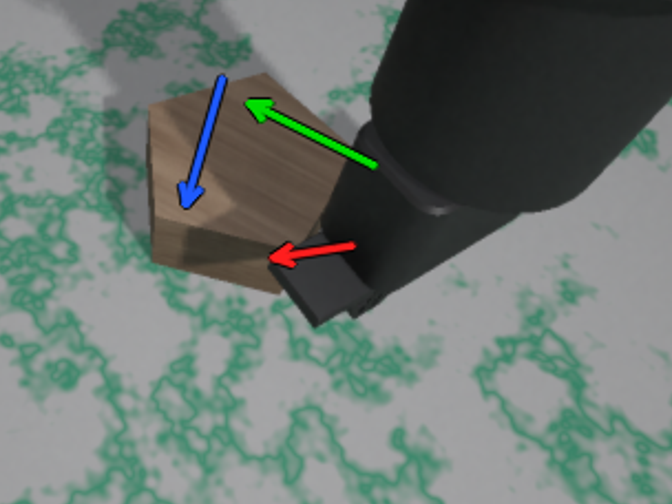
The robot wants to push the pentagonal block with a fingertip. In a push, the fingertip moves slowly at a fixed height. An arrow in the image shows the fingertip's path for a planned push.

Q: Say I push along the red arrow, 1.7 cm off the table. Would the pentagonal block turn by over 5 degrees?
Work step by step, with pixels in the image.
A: The push goes from (352, 245) to (273, 257).
In the image, it goes mostly left.
The center of mass is at (238, 181).
The push's line passes below the center of mass.
Pushing left, below the center of mass, turns it clockwise.
Answer: Yes.
